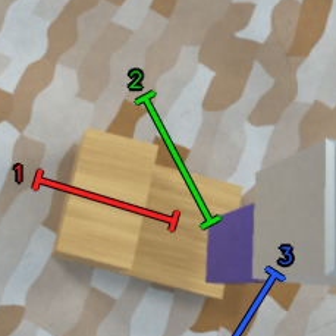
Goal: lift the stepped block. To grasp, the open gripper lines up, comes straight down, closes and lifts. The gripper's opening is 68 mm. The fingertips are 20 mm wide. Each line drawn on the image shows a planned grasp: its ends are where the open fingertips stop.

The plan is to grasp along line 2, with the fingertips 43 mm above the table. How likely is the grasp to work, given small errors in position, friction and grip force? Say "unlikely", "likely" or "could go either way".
unlikely
